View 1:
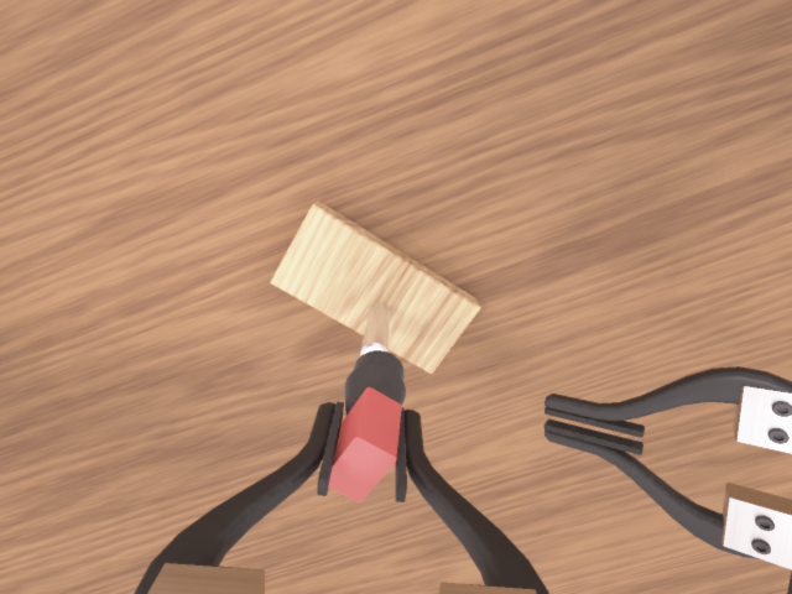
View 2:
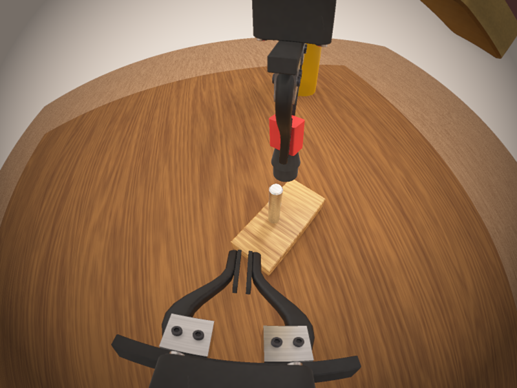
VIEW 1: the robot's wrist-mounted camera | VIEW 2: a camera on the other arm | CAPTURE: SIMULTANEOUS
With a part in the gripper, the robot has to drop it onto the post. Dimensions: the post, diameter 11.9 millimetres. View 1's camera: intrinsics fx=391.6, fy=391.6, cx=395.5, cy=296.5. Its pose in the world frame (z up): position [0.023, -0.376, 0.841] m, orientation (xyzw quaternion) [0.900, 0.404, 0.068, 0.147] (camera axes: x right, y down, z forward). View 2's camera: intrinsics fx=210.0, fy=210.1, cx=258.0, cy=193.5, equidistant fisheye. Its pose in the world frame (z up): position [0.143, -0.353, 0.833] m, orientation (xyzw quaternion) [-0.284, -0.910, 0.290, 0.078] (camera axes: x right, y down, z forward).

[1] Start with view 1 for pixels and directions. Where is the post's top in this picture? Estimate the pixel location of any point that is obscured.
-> (374, 356)
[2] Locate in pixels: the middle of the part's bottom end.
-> (379, 371)
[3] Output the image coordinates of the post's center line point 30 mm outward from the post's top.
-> (370, 396)
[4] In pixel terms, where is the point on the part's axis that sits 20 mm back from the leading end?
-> (371, 406)
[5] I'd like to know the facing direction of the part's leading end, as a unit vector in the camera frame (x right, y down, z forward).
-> [0.08, -0.37, 0.93]
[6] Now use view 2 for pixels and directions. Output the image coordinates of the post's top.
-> (276, 188)
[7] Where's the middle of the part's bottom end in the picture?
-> (285, 173)
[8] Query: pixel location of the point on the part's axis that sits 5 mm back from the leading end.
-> (285, 168)
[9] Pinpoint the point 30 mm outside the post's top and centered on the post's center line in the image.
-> (277, 163)
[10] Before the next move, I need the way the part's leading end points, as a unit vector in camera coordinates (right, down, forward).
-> [0.07, 0.64, 0.77]
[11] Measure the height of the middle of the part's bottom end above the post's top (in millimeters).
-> 23.8
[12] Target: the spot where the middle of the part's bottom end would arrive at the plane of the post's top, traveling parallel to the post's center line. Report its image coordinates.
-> (283, 192)
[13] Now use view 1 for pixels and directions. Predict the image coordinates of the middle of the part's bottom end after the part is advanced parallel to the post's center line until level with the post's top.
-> (381, 343)
